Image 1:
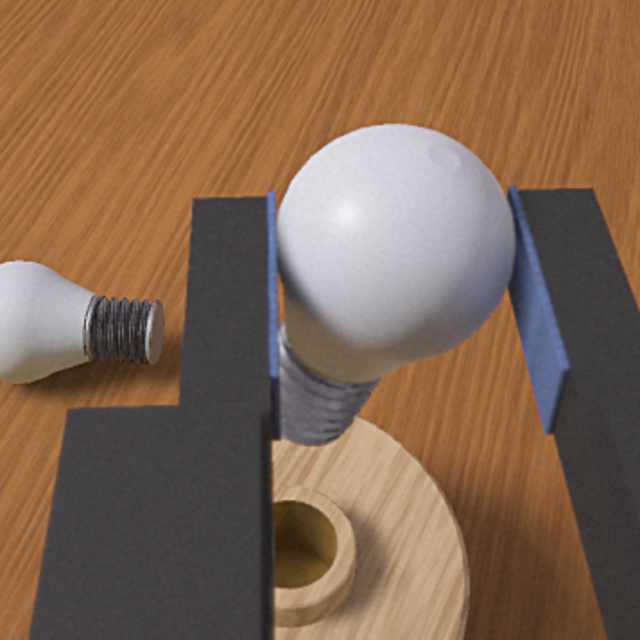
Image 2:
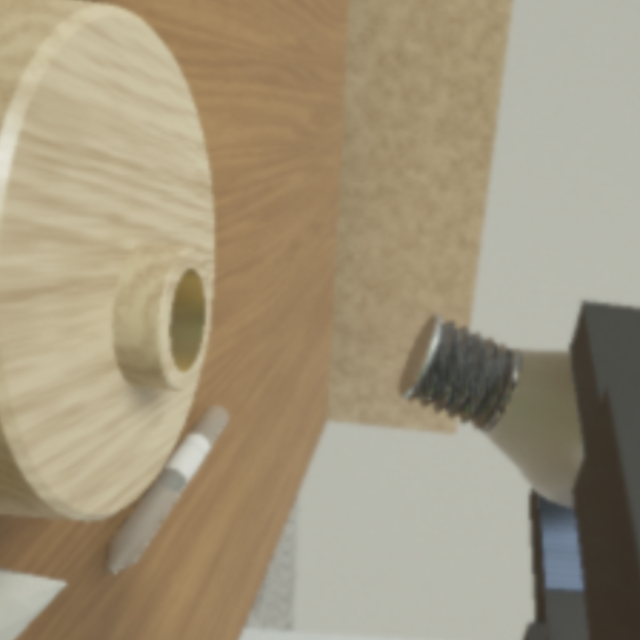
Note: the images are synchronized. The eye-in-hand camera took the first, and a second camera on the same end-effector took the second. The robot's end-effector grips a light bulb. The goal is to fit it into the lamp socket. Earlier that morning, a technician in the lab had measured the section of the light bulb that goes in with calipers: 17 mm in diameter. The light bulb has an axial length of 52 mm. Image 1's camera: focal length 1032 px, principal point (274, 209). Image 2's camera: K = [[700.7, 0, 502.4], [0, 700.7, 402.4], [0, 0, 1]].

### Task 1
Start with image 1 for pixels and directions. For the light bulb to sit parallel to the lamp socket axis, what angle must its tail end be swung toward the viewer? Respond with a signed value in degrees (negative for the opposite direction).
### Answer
-1
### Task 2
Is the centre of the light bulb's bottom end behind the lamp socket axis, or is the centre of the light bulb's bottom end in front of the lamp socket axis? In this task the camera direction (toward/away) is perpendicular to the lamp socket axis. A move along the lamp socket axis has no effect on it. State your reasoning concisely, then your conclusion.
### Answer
Image 1: leading end at (300, 402), lamp socket at (288, 543)
Image 2: leading end at (416, 354), lamp socket at (188, 320)
Let g be the gap along the axis, d the offset away from image 1's camera, and s the offset to the right in image 1
s ≈ 2.3 mm
In image 1 it looks 20.6 mm out along the axis: 0.51 g + 0.86 d - 0.01 s = 20.6
In image 2 it looks 37.5 mm out along the axis: 0.95 g + 0.25 d + 0.18 s = 37.5
Solving: g = 38.8 mm, d = 1.0 mm
Answer: Behind
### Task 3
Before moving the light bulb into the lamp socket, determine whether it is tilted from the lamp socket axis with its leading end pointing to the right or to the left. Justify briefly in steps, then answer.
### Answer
Leading end at (300, 402)
50 mm back along its center line: (437, 169)
If it were straight, that would be at (297, 147)
The difference has a component of 139.6 px to the right
At about 8.12 px/mm, that's 139.6 / 8.12 = 17.2 mm
Its tail end leans asin(17.2 / 50) = 20° that way, so its leading end points to the left
Answer: Left
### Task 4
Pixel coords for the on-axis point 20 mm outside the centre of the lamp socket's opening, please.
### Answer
(287, 478)
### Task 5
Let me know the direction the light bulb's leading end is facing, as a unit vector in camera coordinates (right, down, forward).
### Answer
[-0.32, 0.70, 0.64]
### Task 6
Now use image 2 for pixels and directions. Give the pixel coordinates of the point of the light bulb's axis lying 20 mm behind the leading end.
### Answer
(513, 396)
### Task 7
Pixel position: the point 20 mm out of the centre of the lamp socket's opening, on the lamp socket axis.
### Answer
(308, 334)
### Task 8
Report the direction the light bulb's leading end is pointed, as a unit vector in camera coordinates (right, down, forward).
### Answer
[-0.87, -0.37, -0.31]
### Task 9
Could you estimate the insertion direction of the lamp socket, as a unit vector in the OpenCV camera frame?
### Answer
[-0.99, -0.11, -0.11]
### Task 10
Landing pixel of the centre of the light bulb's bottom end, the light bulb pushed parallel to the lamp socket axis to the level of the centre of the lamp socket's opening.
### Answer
(192, 328)
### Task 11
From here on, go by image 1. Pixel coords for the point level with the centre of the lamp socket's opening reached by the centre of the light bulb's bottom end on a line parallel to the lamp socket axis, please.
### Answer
(301, 538)
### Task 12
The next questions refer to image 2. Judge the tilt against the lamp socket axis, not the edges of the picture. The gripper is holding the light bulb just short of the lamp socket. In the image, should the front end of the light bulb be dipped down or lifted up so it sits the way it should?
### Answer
down
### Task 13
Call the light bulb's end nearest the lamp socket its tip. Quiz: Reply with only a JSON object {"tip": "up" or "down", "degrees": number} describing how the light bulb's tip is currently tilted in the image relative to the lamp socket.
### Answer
{"tip": "up", "degrees": 17}
